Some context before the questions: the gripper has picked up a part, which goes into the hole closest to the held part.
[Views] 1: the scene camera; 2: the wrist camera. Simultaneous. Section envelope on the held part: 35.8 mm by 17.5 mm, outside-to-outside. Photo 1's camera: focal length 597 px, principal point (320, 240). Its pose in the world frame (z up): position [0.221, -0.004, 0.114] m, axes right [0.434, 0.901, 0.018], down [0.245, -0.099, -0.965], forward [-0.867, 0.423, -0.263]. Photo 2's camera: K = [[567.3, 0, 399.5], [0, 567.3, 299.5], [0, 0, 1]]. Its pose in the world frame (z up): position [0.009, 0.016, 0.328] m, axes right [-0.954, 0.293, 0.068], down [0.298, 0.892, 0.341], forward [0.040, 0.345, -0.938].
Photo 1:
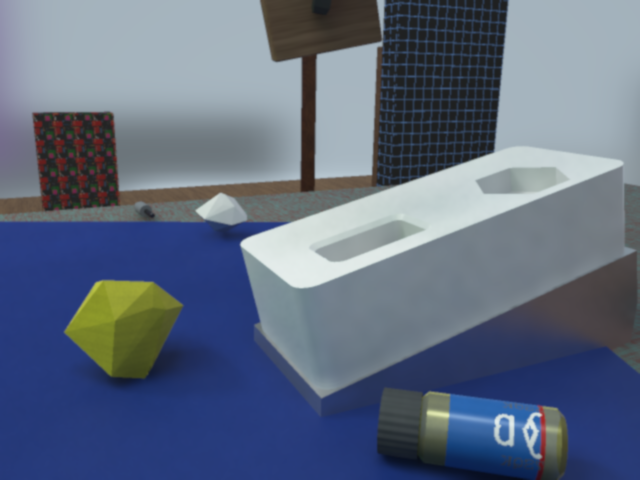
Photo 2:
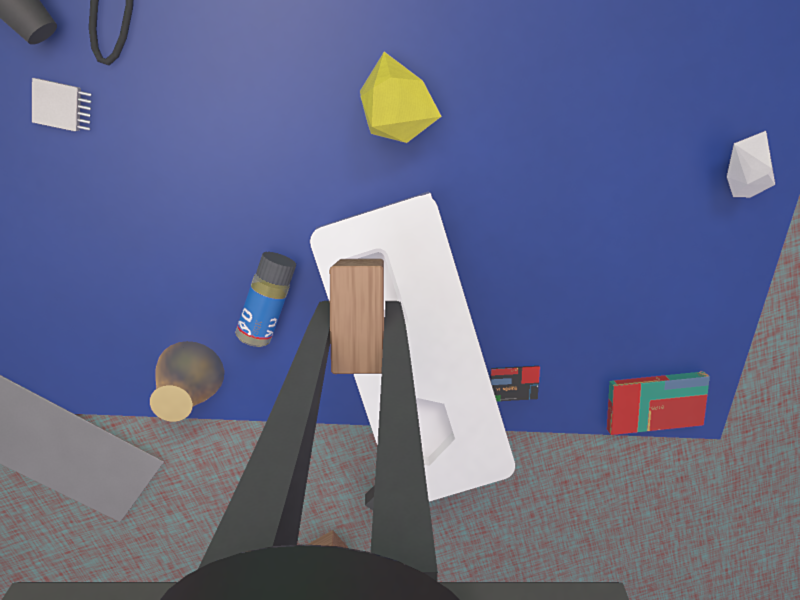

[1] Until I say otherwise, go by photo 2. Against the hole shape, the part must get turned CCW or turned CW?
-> CCW

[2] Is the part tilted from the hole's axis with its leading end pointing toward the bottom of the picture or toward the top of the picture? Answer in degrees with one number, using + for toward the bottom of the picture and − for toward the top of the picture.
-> -1

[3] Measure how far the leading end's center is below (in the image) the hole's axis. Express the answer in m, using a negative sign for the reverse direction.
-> -0.0041

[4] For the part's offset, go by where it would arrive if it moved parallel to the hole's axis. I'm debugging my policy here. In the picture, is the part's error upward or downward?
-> Upward
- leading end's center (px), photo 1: (325, 51)
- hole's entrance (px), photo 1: (369, 236)
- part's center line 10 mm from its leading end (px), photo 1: (320, 20)
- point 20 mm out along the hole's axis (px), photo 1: (360, 186)
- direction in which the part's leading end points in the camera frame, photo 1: [0.18, 0.93, 0.33]
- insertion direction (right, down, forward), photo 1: [0.19, 0.92, 0.35]
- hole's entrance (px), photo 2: (374, 294)
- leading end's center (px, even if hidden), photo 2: (361, 305)
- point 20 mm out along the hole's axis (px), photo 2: (372, 299)
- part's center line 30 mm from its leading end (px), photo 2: (357, 318)
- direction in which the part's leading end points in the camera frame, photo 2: [-0.02, -0.14, 0.99]
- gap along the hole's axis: 0.0691 m
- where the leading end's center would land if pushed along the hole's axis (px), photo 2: (370, 286)
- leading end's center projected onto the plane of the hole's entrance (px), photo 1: (360, 240)
